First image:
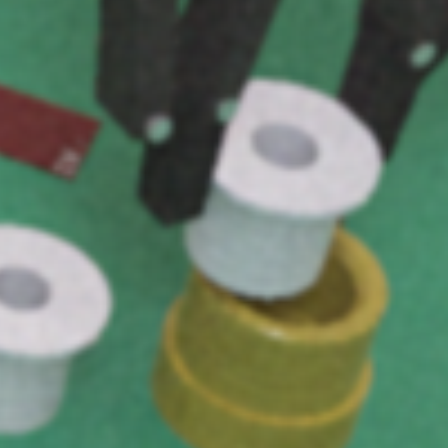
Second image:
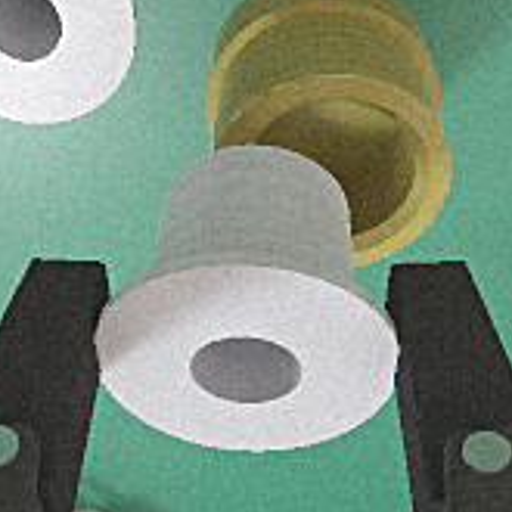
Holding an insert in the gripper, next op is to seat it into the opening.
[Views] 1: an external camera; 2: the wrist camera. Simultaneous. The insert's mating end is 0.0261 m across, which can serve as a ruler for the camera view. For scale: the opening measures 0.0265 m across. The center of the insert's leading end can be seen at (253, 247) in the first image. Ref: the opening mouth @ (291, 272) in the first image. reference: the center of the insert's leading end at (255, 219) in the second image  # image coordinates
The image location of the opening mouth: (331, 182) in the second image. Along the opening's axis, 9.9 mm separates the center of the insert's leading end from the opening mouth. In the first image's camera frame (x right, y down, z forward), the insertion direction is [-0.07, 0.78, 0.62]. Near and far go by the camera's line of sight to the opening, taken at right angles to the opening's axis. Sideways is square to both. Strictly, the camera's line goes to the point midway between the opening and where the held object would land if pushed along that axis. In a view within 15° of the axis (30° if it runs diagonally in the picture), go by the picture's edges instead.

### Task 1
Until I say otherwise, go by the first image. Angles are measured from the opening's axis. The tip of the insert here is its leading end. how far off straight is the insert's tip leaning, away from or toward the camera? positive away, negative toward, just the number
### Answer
+2°
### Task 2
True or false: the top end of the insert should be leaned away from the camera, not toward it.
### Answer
True
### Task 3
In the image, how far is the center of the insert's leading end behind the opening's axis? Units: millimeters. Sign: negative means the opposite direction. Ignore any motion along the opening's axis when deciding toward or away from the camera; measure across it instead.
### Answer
-7.7
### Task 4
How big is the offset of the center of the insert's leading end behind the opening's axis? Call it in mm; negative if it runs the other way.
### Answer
-7.7
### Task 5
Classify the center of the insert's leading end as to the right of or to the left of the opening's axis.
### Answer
left
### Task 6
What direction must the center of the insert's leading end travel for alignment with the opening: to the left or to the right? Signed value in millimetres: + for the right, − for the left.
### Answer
8.2
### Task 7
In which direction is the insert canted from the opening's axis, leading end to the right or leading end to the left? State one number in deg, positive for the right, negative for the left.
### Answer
0
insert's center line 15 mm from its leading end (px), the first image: (270, 191)
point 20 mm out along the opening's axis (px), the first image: (314, 196)
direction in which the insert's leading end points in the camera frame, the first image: [-0.06, 0.76, 0.65]
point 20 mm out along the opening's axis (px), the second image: (340, 272)
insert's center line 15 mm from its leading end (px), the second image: (250, 297)
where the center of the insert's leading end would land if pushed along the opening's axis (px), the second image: (257, 178)
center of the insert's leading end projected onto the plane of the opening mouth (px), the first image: (242, 284)
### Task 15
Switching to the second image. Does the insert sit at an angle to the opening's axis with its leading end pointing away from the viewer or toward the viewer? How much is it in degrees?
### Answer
2 degrees toward
